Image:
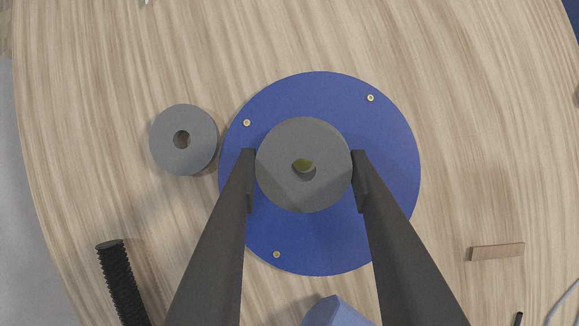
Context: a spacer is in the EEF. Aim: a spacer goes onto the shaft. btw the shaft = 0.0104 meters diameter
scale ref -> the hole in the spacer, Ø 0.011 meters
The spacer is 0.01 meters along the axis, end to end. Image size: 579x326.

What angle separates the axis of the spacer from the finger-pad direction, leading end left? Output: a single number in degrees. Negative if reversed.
-7

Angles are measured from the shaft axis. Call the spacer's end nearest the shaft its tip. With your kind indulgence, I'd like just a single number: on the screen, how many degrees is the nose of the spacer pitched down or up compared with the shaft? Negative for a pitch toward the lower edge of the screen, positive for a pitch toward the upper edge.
+20°

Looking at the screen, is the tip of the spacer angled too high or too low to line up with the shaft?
Too high

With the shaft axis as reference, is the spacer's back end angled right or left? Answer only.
Left

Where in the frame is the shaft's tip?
(302, 161)

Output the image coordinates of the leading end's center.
(304, 161)

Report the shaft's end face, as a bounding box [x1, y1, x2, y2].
[291, 150, 312, 171]

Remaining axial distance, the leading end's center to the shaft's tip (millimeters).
Hard to tell from nearly end-on: about 6 to 22 mm. A look from the side would settle it.

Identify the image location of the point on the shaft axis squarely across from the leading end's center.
(304, 161)

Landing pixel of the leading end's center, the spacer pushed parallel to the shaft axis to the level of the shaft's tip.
(302, 161)

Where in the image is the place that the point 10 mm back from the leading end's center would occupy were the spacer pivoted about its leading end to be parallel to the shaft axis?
(306, 161)
